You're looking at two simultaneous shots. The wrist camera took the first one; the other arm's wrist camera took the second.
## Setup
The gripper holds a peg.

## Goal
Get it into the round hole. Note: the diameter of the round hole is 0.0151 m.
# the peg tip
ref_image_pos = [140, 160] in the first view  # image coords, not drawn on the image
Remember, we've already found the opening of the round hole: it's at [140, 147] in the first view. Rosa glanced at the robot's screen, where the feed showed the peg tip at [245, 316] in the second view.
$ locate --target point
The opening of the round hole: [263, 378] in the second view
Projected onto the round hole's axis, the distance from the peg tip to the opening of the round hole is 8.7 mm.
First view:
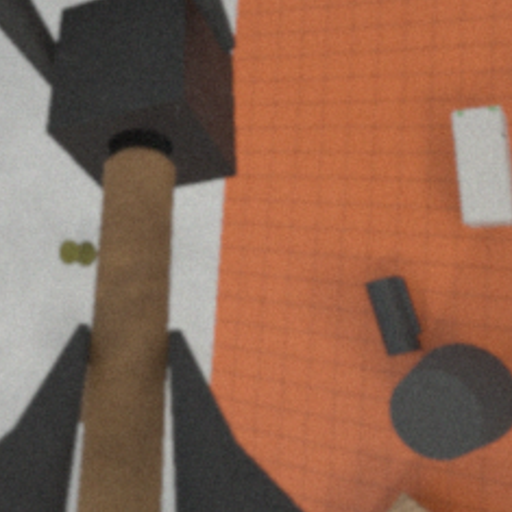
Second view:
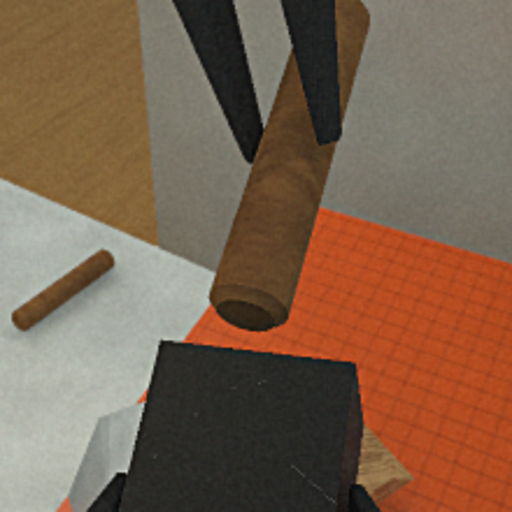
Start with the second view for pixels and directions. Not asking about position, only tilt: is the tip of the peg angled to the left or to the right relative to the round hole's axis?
Left

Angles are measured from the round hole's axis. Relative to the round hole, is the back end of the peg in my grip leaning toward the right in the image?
Yes

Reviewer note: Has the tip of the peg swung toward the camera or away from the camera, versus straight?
The tip has swung 5° toward the camera.

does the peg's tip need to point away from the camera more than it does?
yes

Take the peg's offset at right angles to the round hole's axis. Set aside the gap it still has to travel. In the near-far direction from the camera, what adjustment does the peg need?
Move it farther from the camera.

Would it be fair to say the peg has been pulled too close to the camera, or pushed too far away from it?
pulled

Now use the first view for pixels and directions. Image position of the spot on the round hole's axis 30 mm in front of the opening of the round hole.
[134, 268]

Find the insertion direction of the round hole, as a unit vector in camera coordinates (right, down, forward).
[0.07, -0.83, 0.55]

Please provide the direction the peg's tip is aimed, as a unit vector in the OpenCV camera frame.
[0.08, -0.89, 0.45]

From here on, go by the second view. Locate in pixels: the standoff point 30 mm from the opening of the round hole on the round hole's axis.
[290, 235]

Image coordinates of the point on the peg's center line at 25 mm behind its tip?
[279, 206]

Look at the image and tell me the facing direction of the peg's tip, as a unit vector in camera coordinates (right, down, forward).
[-0.29, 0.83, -0.48]

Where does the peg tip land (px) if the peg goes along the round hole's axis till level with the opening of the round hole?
[236, 361]

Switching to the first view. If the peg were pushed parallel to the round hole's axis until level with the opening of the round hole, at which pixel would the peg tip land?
[141, 126]

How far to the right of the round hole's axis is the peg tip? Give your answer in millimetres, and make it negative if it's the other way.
0
